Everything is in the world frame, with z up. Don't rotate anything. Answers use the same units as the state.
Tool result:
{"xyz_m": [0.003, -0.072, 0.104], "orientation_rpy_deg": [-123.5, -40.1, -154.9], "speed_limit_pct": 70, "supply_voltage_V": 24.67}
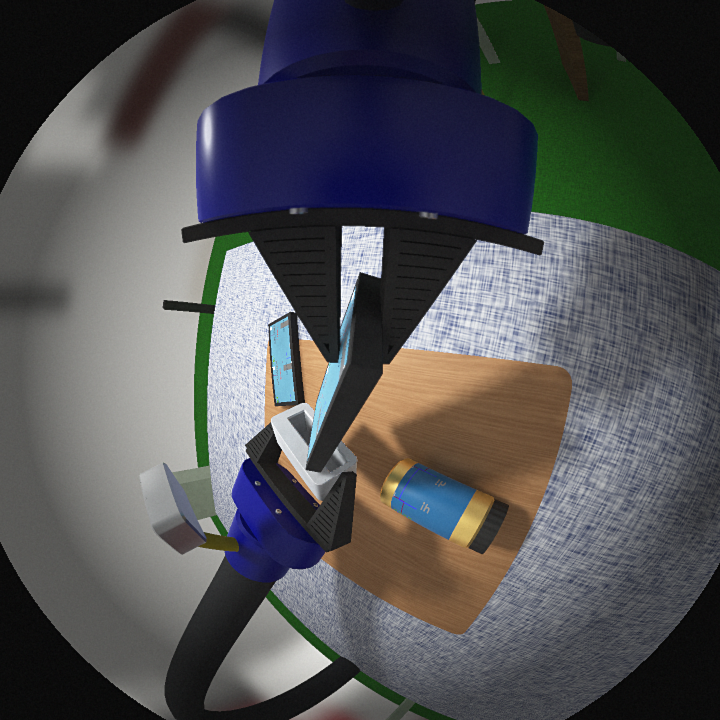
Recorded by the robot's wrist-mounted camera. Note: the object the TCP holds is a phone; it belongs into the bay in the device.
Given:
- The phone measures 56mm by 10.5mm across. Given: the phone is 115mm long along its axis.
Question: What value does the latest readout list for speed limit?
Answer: 70%
